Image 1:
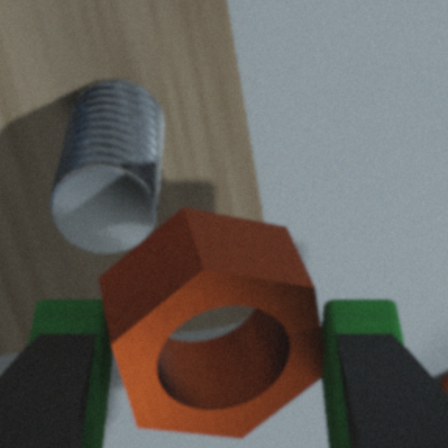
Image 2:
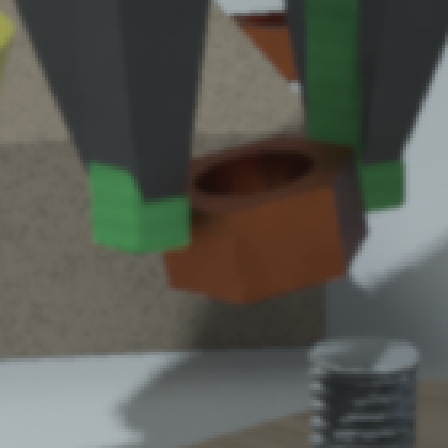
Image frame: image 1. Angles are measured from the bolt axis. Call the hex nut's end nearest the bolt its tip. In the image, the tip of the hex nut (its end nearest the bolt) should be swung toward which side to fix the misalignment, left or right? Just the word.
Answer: right

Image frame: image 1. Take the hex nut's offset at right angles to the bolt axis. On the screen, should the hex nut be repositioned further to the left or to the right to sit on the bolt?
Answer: It should be repositioned further to the left.

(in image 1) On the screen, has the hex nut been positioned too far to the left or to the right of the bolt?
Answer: It has been positioned too far to the right.

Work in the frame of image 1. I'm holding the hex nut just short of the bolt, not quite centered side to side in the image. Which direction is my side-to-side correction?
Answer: Leftward.

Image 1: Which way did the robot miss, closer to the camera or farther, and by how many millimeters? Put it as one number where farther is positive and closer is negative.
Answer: +1.1 mm

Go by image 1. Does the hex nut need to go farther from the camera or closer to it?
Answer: Closer to the camera, by 1.1 mm.
